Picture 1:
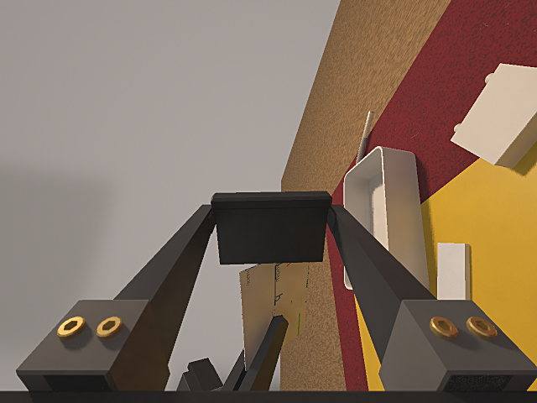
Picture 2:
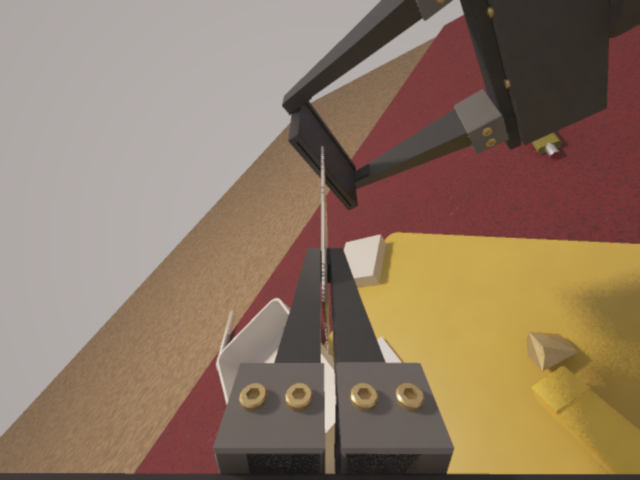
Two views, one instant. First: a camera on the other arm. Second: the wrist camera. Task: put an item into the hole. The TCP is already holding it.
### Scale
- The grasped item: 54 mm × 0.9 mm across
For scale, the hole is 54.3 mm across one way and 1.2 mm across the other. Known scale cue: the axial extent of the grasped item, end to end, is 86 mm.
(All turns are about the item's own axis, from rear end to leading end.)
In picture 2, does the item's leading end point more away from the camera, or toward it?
away
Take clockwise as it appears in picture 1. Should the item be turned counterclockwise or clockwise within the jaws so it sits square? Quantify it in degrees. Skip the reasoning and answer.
counterclockwise, 3°
